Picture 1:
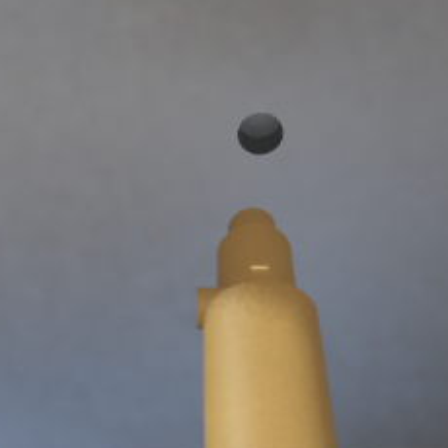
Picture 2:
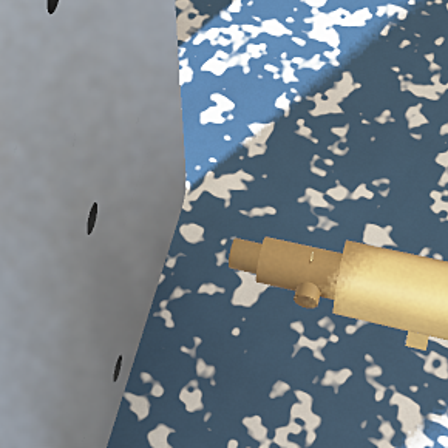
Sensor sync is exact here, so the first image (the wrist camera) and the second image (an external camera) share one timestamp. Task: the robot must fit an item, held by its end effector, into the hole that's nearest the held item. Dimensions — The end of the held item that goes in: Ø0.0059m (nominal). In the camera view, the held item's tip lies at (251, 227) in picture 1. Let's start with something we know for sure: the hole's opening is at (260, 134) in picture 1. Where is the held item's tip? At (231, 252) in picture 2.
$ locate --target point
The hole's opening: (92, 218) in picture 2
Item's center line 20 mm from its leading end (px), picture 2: (334, 275)
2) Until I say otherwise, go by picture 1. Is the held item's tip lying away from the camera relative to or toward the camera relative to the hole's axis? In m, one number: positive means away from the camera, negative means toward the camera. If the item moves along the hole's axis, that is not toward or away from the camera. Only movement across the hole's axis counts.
-0.0037
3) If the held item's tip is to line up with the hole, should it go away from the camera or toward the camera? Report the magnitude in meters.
Away, 0.0037 m
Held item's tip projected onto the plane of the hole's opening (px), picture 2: (86, 220)
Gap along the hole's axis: 0.0297 m
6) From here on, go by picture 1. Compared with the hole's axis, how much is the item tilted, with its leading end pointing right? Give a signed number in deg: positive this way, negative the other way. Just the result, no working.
0.0
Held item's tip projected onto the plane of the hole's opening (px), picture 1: (243, 112)
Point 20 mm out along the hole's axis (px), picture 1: (267, 208)
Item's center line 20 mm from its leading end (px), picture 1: (259, 331)
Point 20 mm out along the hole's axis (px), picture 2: (187, 239)
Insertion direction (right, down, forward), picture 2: [-0.95, -0.18, 0.24]
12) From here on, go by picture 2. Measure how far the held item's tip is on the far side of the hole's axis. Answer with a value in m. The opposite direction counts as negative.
-0.0043
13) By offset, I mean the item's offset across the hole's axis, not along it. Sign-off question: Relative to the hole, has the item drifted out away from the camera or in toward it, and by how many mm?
In toward the camera, 4.3 mm
